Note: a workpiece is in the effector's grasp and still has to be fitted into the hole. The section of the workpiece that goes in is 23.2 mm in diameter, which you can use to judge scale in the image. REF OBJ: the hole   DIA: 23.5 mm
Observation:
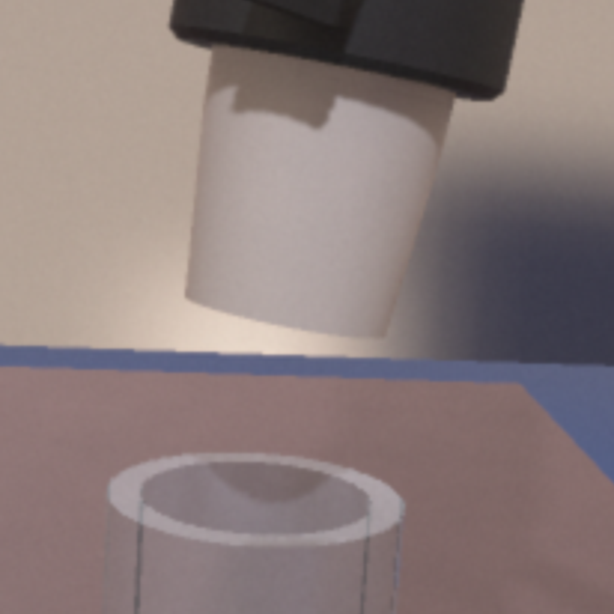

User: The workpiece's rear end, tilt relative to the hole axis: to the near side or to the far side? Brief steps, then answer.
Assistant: If it were straight, the workpiece would be seen about 78° from end-on
It's seen about 84° from end-on
Its rear end leans 84 - 78 = 6° to the far side, so its lower end points to the near side
=> Far side

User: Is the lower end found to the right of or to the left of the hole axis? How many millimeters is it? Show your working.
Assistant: Lower end at [285, 315], hole at [255, 496]
Gap along the axis ≈ 19.7 mm
Pushed straight in, it lands at [273, 510]
Its miss has a component of 18.0 px right
Scale that way ≈ 9.99 px/mm
Offset = 18.0 / 9.99 = 1.8 mm
=> Right, 1.8 mm

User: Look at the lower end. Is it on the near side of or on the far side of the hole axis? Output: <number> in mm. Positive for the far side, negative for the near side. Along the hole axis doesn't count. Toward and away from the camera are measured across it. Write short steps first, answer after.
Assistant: Lower end at [285, 315], hole at [255, 496]
Gap along the axis ≈ 19.7 mm
Pushed straight in, it lands at [273, 510]
Its miss has a component of 12.9 px to the near side
Scale that way ≈ 3.15 px/mm
Offset = 12.9 / 3.15 = 4.1 mm
=> -4.1

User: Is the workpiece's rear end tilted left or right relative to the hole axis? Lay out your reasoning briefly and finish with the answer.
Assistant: Lower end at [285, 315]
20 mm back along its center line: [326, 111]
If it were straight, that would be at [298, 108]
The difference has a component of 28.3 px right
At about 10.56 px/mm, that's 28.3 / 10.56 = 2.7 mm
Its rear end leans asin(2.7 / 20) = 8° that way, so its lower end points left
=> Right

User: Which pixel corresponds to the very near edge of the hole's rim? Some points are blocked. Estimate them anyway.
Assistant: [252, 534]

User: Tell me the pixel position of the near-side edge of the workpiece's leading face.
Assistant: [286, 327]

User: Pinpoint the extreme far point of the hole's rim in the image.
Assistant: [258, 462]

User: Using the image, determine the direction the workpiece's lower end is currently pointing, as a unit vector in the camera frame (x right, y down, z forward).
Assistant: [-0.19, 0.98, 0.10]

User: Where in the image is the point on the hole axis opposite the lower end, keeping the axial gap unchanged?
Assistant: [267, 306]
